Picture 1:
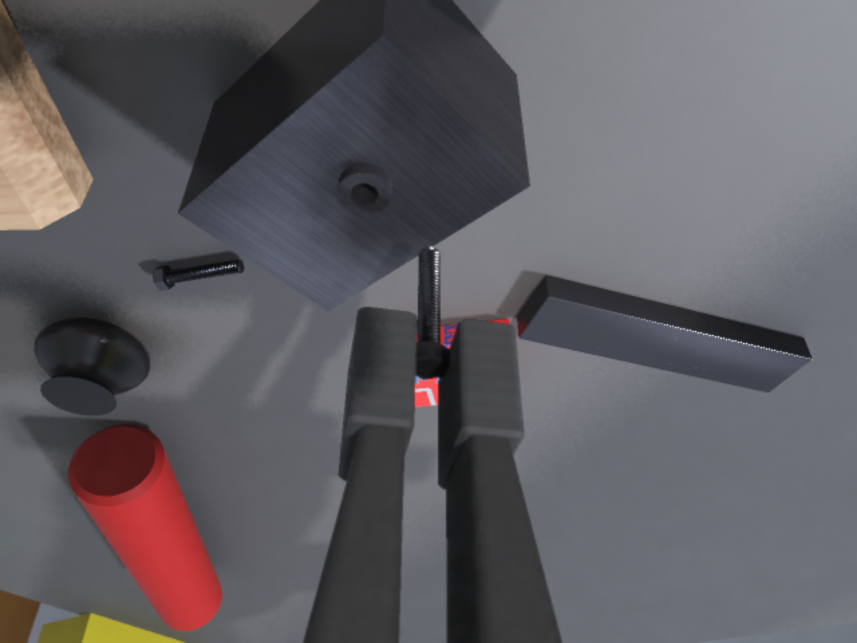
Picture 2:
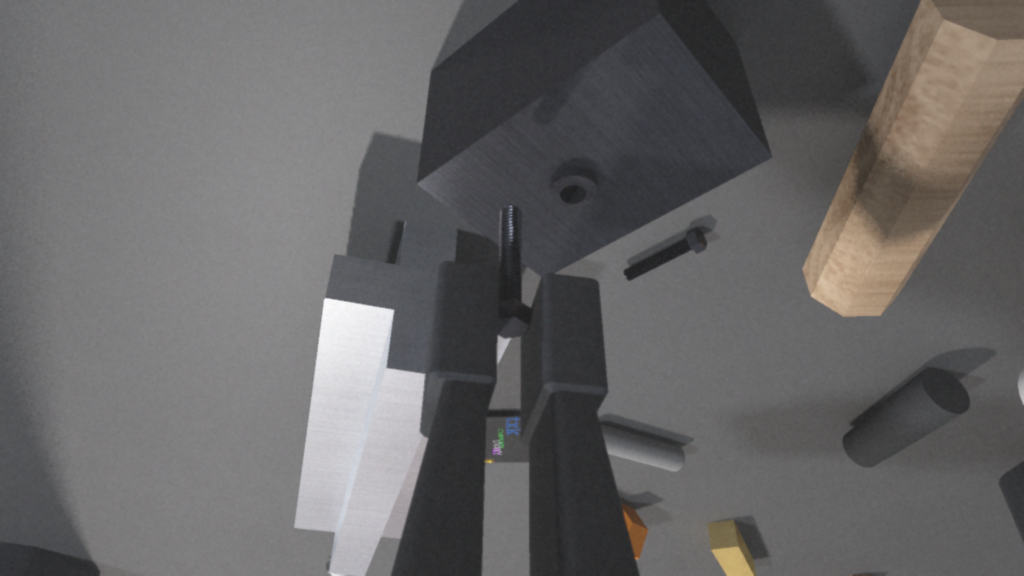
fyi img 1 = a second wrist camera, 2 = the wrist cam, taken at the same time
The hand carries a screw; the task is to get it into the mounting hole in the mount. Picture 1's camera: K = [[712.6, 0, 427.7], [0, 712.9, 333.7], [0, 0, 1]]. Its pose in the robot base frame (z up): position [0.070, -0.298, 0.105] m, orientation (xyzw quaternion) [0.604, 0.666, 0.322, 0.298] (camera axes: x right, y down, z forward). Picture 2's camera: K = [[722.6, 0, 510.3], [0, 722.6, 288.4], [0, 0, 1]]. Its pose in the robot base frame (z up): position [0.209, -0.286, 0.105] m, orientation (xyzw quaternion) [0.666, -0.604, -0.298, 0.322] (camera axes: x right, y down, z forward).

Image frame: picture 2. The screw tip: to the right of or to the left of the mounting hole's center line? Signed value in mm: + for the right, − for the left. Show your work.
Tip at (510, 211), mounting hole at (573, 194)
Gap along the axis ≈ 7.4 mm
Pushed straight in, it lands at (511, 173)
Its miss has a component of 61.2 px to the left
Scale that way ≈ 7.0 px/mm
Offset = 61.2 / 7.0 = 8.7 mm
=> -8.7

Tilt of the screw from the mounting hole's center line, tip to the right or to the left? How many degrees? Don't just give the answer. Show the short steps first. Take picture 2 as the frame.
Tip at (510, 211)
10 mm back along its center line: (510, 268)
If it were straight, that would be at (510, 269)
The difference has a component of 0.0 px to the left
At about 7.93 px/mm, that's 0.0 / 7.93 = 0.0 mm
Its tail end leans asin(0.0 / 10) = 0° that way
=> 0°

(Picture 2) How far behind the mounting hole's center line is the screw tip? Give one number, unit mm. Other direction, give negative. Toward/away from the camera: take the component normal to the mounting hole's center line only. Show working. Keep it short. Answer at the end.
Picture 2: tip at (510, 211), mounting hole at (573, 194)
Picture 1: tip at (429, 253), mounting hole at (364, 194)
Let g be the gap along the axis, d the offset away from picture 2's camera, and s the offset to the right in picture 2
s ≈ -8.7 mm
In picture 2 it looks 1.6 mm out along the axis: 0.7 g + 0.71 d + 0.04 s = 1.6
In picture 1 it looks 6.9 mm out along the axis: 0.66 g - 0.74 d + 0.15 s = 6.9
Solving: g = 7.4 mm, d = -4.5 mm
=> -4.5
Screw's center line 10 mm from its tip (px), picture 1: (429, 310)
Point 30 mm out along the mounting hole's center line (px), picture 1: (347, 373)
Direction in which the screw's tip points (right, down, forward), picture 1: [0.01, -0.79, 0.61]
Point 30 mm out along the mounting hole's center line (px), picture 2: (584, 372)
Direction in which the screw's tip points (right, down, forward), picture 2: [0.01, -0.79, 0.62]
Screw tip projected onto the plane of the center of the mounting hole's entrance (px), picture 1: (429, 216)

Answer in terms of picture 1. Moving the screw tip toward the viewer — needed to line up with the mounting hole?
Yes

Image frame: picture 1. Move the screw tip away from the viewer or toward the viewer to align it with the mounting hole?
Toward

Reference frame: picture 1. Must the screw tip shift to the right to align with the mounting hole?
No
